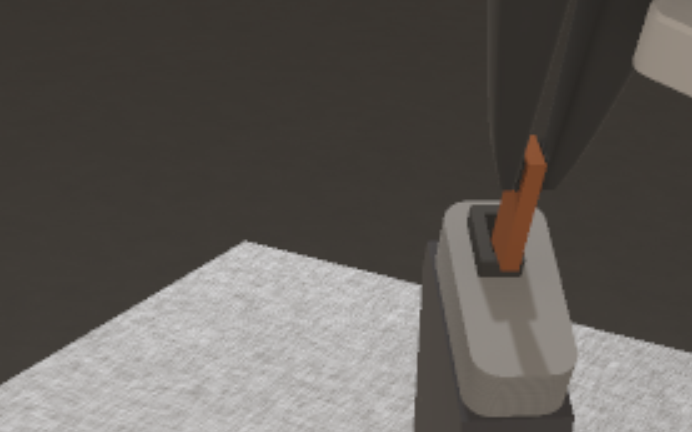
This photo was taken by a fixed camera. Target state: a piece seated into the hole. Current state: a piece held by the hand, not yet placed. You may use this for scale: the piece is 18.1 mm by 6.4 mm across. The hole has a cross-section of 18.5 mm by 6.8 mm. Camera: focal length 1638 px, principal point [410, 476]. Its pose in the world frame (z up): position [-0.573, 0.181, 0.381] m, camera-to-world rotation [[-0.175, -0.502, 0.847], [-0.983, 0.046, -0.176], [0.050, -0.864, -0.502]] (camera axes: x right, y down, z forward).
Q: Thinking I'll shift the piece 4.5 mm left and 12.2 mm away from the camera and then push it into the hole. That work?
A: No. Tilt the piece's tail end 11 degrees toward the camera, pivoting on its tip. Then make that move, and guide it straight in.

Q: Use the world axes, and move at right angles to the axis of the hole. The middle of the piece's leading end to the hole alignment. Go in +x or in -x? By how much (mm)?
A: 11.7 mm +x

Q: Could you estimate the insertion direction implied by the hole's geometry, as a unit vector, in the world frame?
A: [0.44, 0.00, -0.90]

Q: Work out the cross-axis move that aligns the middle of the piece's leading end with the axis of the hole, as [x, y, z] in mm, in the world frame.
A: [11.7, 0.1, 5.7]

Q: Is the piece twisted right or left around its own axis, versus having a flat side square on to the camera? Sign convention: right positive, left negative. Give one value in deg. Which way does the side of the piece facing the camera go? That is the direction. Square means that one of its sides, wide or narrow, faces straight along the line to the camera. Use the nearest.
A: +20

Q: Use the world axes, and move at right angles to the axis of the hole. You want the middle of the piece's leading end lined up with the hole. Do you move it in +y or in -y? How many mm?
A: 0.1 mm +y
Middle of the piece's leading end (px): [504, 255]
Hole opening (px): [497, 232]
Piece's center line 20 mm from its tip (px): [516, 210]
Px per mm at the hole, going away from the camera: 2.0
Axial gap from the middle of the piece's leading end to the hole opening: 2.0 mm
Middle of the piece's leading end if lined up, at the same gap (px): [498, 229]
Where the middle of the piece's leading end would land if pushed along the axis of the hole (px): [503, 259]
